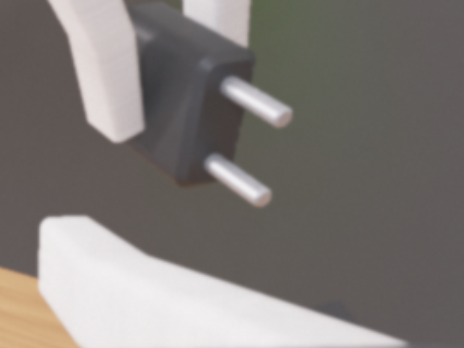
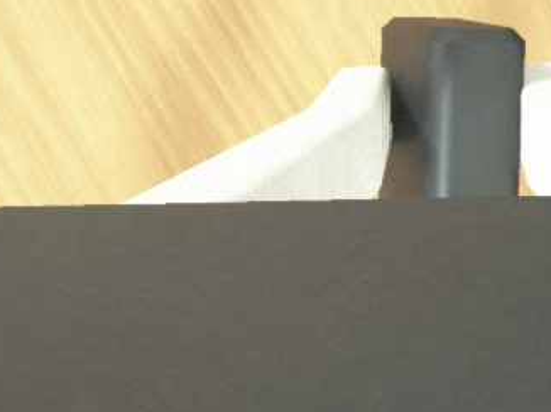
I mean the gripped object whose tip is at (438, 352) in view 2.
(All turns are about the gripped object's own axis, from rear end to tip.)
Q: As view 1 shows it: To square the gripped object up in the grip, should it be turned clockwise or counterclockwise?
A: counterclockwise

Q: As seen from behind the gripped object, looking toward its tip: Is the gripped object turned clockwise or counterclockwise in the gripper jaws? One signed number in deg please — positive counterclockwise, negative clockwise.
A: +19

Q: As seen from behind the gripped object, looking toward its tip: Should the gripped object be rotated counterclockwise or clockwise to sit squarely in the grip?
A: clockwise
